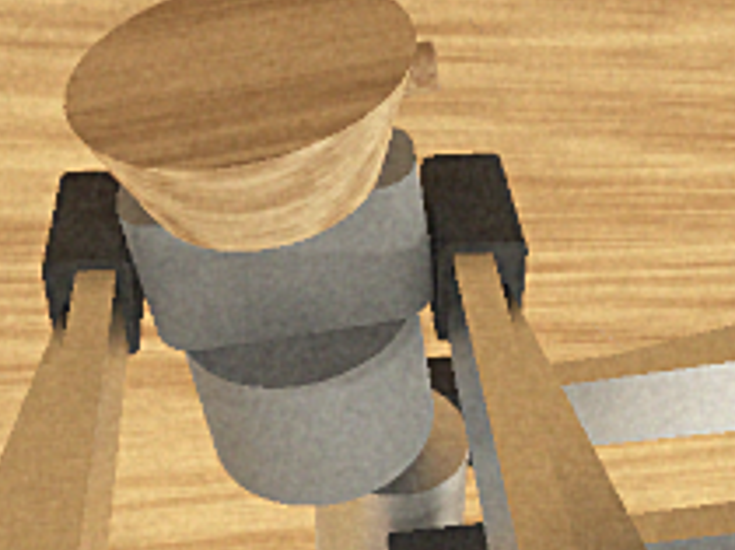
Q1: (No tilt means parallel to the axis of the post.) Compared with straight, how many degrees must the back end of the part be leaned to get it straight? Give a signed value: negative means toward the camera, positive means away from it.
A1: +2°
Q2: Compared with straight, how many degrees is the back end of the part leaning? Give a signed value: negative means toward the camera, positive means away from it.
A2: -2°
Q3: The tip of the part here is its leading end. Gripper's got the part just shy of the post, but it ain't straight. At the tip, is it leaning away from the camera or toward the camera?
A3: Away
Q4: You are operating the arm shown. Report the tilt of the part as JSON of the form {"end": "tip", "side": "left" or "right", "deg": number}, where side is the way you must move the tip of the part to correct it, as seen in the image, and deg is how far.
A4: {"end": "tip", "side": "left", "deg": 8}
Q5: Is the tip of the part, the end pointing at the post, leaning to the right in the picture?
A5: Yes
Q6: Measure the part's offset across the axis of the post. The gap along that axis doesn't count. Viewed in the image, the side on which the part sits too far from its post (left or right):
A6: Left
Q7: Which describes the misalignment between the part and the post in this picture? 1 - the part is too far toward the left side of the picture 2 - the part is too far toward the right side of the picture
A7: 1
